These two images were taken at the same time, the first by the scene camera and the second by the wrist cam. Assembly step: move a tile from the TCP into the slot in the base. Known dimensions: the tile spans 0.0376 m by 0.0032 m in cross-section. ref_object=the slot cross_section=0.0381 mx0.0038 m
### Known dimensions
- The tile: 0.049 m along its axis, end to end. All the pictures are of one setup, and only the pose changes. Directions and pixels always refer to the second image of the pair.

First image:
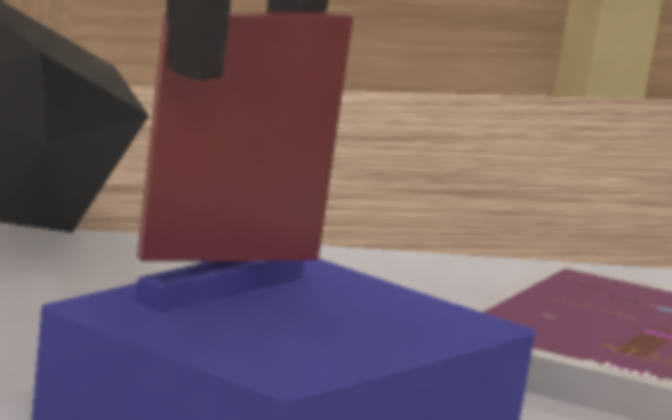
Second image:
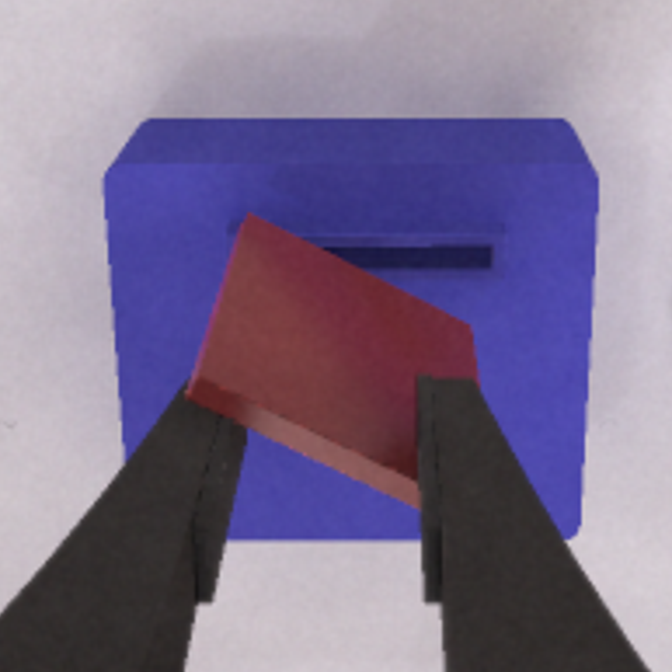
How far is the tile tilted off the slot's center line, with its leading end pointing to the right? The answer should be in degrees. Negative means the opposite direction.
0

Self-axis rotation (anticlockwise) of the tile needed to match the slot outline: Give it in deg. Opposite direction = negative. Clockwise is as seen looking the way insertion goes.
29

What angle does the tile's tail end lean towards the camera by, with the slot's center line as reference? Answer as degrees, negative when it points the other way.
-1

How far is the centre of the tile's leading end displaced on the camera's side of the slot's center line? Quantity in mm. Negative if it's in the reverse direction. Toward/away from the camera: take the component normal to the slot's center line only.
-2.4
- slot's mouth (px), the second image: (366, 258)
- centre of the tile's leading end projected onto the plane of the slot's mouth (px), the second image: (356, 272)

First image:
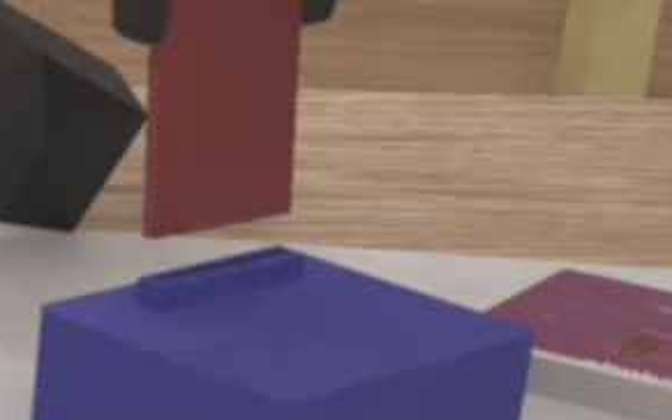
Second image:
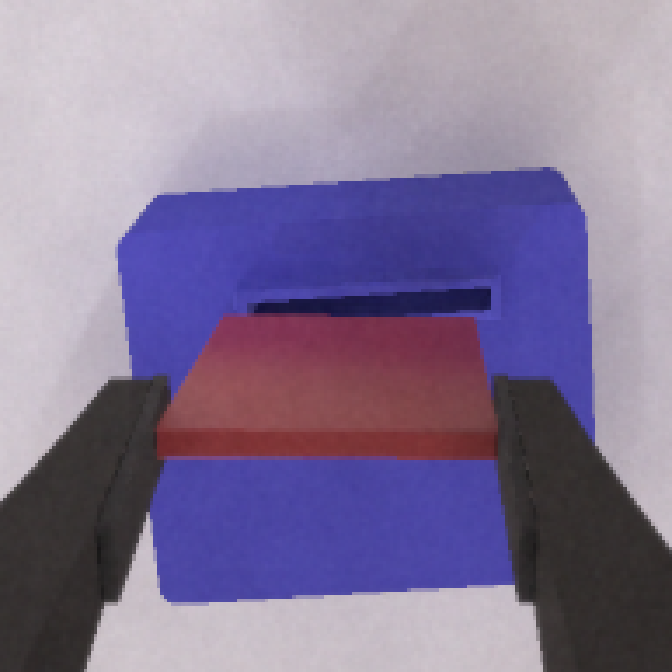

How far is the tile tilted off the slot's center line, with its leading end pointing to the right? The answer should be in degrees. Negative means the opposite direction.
1

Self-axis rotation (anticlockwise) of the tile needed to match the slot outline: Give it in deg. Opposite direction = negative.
4

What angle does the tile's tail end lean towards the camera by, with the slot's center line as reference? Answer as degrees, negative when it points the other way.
5

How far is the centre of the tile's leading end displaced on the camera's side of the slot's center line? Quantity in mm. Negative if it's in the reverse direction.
-0.3
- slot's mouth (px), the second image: (369, 306)
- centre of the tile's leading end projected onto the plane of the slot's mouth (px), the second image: (351, 306)
